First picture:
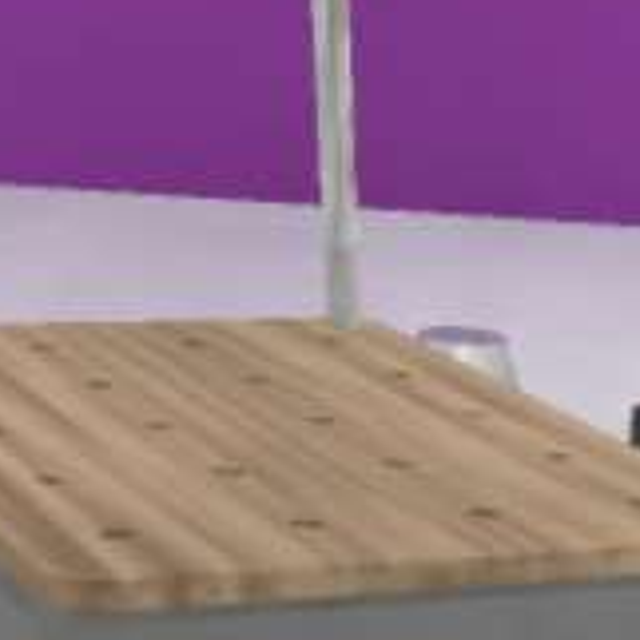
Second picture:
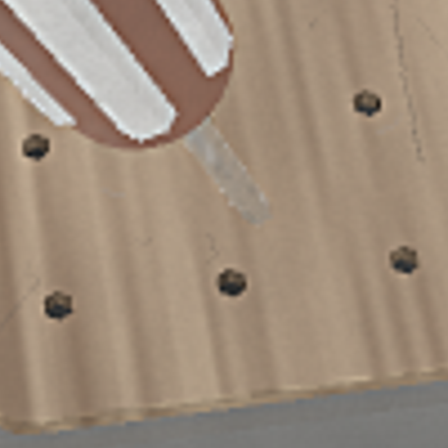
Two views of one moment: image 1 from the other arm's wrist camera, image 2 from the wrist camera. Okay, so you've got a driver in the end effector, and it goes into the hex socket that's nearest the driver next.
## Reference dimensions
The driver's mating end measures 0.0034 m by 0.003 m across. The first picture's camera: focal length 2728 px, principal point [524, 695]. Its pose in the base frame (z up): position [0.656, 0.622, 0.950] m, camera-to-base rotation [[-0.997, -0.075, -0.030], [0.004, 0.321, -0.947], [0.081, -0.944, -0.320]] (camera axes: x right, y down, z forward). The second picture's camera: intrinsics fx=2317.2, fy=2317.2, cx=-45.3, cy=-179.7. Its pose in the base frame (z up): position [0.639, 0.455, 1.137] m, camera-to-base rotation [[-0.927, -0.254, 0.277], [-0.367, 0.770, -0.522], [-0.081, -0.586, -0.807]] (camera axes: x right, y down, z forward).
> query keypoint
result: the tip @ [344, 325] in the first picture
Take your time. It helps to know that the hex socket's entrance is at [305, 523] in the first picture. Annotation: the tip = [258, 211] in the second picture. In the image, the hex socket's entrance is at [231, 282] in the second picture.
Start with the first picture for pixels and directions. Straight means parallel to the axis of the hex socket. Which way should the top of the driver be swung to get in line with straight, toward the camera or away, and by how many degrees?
Away from the camera, 18°

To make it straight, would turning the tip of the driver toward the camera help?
Yes

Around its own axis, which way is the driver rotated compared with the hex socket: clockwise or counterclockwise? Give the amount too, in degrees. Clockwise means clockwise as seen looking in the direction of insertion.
Unclear from this view: somewhere between 21° clockwise and 20° counterclockwise. A closer look or another angle would help.

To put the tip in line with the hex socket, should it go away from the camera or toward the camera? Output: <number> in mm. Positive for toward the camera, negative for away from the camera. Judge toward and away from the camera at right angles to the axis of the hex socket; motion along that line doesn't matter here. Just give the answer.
-0.4

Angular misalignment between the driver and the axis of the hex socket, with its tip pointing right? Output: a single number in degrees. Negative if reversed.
+5

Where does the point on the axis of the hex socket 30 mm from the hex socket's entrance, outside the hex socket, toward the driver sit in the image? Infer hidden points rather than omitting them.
[321, 245]

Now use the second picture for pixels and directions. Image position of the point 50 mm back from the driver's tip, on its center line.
[182, 113]

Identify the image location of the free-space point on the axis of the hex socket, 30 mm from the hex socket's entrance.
[235, 169]

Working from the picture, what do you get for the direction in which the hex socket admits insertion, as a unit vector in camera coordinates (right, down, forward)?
[0.08, 0.59, 0.81]

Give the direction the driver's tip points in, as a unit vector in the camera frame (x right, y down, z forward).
[0.26, 0.34, 0.90]

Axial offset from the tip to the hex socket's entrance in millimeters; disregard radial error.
21.8 mm

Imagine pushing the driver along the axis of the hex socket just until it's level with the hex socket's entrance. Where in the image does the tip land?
[254, 292]

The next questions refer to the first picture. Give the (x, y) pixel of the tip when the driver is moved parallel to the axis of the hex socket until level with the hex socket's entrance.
[332, 526]
